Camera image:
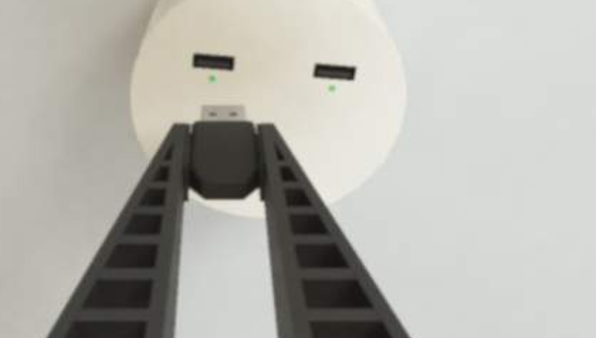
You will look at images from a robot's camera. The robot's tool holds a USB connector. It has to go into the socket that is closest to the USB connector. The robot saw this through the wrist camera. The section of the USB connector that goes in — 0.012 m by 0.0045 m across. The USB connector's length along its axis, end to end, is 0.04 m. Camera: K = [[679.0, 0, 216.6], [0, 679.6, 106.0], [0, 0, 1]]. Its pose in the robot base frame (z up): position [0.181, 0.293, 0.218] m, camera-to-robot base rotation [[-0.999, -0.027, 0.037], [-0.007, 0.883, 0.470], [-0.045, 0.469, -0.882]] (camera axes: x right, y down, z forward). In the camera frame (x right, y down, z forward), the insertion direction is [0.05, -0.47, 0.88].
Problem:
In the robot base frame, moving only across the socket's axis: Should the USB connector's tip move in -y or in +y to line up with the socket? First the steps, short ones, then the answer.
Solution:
Move right ≈ -4.0 mm, along [-1.00, 0.08, 0.00]
Move away from the camera ≈ -6.8 mm, along [0.08, 1.00, 0.00]
y: -4.0 × 0.08 + -6.8 × 1.0 = -7.1 mm
So: -y
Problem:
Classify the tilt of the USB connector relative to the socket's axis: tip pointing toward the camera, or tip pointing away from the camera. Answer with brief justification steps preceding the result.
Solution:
If it were straight, the USB connector would be seen about 29° from end-on
It's seen about 25° from end-on
Its tail end leans 29 - 25 = 4° toward the camera, so its tip points away from the camera
So: Away
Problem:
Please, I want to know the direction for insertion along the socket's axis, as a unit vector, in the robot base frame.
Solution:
[0.00, 0.00, -1.00]
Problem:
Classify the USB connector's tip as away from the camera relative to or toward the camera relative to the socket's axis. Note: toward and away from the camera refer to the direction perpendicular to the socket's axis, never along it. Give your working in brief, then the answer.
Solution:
Tip at [222, 112], socket at [213, 62]
Gap along the axis ≈ 17.3 mm
Pushed straight in, it lands at [225, 84]
Its miss has a component of 21.1 px away from the camera
Scale that way ≈ 3.11 px/mm
Offset = 21.1 / 3.11 = 6.8 mm
So: Away
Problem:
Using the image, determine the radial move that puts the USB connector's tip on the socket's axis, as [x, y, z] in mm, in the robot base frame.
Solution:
[3.4, -7.1, 0.0]
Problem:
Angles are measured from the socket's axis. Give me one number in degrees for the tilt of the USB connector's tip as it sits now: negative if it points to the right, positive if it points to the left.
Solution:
+2°
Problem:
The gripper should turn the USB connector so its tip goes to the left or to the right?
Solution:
So the tip goes to the right.
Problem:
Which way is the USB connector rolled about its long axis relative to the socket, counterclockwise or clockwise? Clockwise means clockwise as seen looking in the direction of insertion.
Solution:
Counterclockwise
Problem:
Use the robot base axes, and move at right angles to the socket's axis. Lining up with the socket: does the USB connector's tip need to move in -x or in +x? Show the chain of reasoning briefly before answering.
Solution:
Move right ≈ -4.0 mm, along [-1.00, 0.08, 0.00]
Move away from the camera ≈ -6.8 mm, along [0.08, 1.00, 0.00]
x: -4.0 × -1.0 + -6.8 × 0.08 = 3.5 mm
So: +x
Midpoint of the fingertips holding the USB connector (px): [223, 140]
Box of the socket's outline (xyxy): [192, 52, 235, 71]
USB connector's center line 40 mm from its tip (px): [224, 191]
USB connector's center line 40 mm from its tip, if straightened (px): [216, 199]
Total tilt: 4°
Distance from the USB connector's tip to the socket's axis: 7.9 mm
